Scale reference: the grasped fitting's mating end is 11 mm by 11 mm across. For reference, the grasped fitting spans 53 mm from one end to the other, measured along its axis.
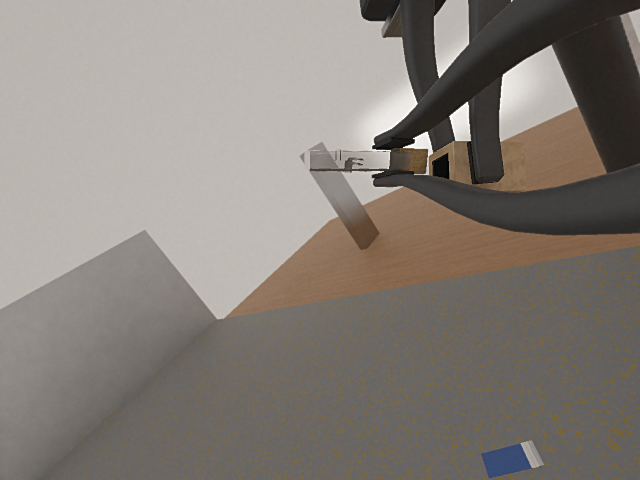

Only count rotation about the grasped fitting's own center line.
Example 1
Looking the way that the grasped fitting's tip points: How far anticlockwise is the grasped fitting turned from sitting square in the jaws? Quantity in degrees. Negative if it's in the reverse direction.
-10
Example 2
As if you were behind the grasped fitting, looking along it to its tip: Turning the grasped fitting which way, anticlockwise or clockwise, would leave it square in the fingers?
Anticlockwise
